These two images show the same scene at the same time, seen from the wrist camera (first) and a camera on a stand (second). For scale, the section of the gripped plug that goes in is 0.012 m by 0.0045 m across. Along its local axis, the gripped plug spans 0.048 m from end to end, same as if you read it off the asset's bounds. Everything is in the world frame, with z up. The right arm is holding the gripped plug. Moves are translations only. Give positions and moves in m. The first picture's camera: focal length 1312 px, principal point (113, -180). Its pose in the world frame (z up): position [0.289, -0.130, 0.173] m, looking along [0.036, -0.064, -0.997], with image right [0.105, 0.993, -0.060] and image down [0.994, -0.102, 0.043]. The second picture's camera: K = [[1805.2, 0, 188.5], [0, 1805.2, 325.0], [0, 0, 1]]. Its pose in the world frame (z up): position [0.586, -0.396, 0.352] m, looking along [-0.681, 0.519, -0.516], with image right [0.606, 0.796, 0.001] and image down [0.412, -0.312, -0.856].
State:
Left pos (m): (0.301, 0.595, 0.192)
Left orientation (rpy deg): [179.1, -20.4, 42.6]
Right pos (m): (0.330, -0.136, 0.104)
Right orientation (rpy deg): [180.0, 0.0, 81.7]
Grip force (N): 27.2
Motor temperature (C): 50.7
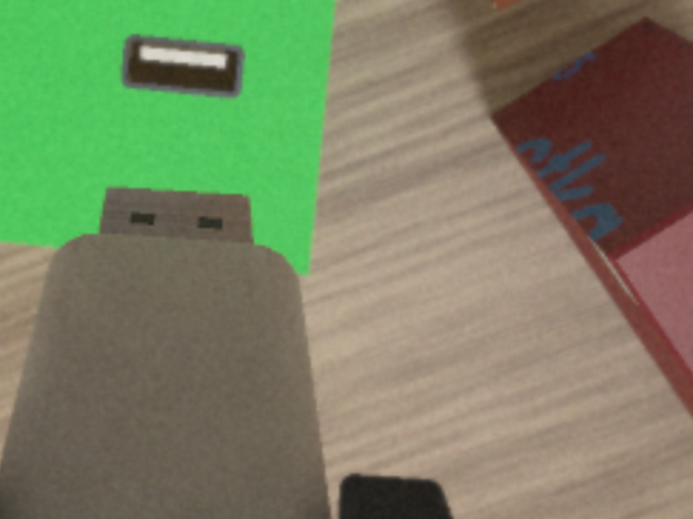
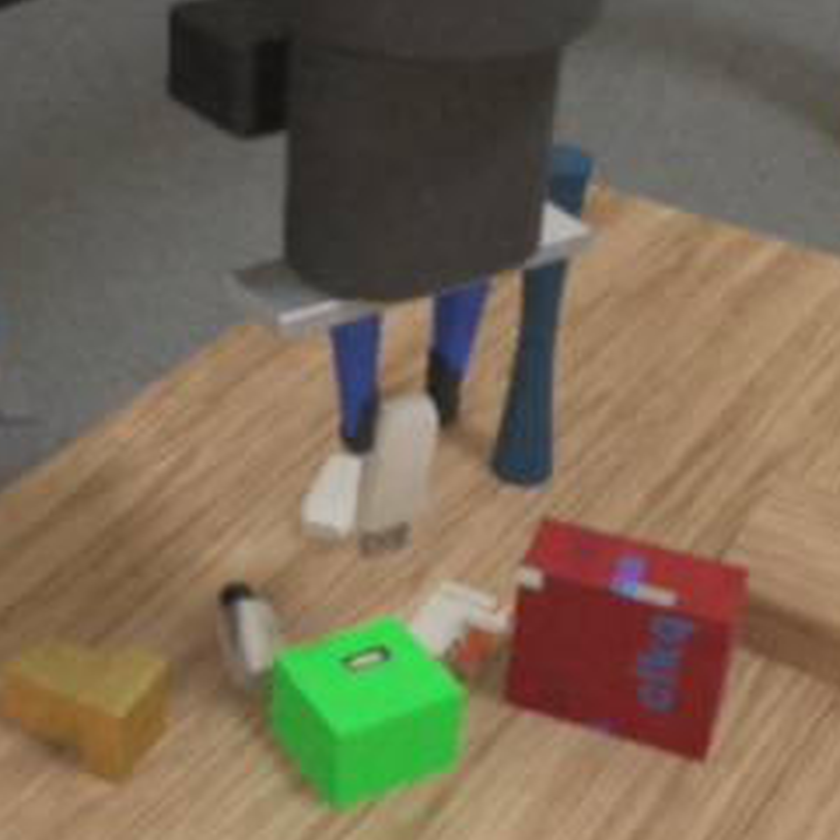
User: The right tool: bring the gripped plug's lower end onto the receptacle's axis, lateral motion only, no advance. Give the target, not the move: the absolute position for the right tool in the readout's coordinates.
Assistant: (0.327, -0.135, 0.104)
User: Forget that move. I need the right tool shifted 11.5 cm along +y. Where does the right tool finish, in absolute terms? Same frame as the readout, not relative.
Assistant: (0.330, -0.021, 0.104)
